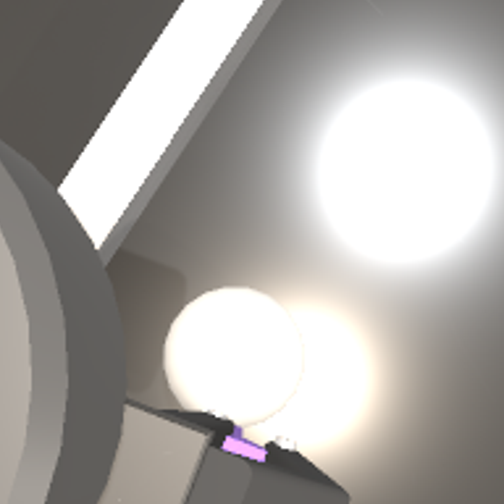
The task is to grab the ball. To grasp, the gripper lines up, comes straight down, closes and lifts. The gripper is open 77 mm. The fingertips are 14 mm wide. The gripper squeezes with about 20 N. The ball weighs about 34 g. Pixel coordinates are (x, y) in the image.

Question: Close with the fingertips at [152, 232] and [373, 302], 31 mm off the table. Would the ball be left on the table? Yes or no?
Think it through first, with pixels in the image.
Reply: Way in: clear.
Between the pads: nothing. They close 2 mm to the side of it.
Answer: Yes
